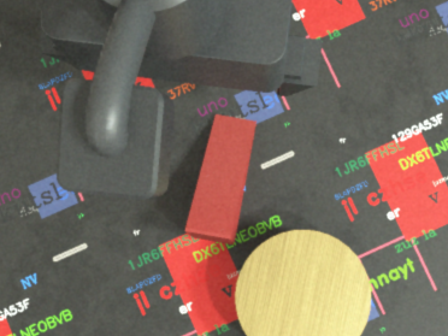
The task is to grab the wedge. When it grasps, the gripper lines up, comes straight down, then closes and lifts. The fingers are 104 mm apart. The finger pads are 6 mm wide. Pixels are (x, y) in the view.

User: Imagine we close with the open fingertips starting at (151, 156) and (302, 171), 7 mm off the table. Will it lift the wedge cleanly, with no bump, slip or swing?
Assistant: Yes
